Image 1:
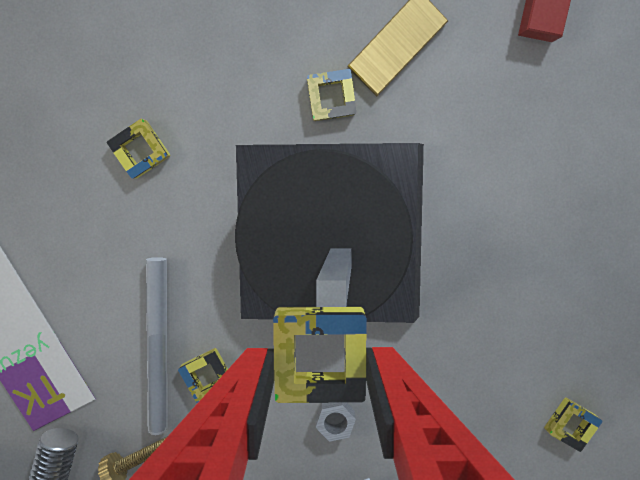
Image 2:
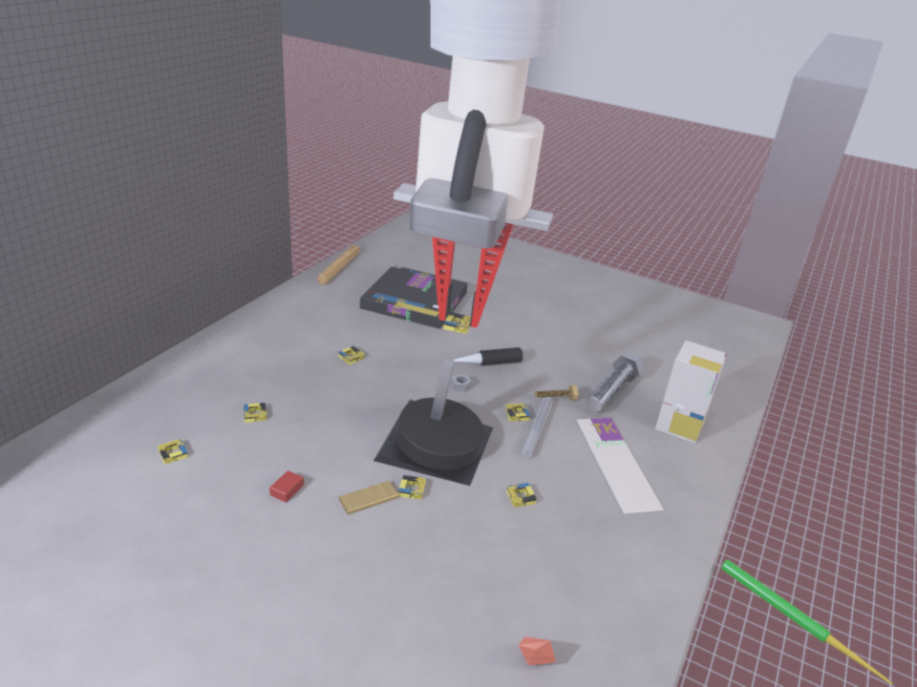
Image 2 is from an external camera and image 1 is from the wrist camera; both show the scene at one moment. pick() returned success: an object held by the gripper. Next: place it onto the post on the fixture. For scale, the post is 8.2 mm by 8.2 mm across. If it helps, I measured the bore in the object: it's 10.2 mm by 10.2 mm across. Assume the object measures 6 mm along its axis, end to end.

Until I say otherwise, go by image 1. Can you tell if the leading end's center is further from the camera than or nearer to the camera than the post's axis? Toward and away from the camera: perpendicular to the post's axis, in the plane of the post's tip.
Further

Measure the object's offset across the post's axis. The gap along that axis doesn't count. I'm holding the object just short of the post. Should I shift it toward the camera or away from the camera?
I should shift it toward the camera.

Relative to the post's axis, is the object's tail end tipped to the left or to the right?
Right

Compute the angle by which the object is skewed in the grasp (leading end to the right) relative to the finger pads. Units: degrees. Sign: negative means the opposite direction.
0
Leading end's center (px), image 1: [320, 348]
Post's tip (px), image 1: [331, 294]
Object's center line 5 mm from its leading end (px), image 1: [320, 358]
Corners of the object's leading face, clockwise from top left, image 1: [275, 307], [363, 306], [363, 389], [277, 390]
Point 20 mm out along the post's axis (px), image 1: [325, 316]
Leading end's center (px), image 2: [458, 326]
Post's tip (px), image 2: [448, 362]
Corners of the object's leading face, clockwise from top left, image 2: [450, 317], [472, 323], [466, 334], [443, 329]
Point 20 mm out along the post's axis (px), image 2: [453, 341]
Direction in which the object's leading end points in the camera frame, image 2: [-0.10, 0.84, 0.54]
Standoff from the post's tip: 33.0 mm
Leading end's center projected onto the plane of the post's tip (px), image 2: [450, 360]
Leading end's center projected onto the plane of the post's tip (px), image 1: [330, 305]

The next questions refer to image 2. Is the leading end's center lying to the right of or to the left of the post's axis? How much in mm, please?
Right, 0.5 mm
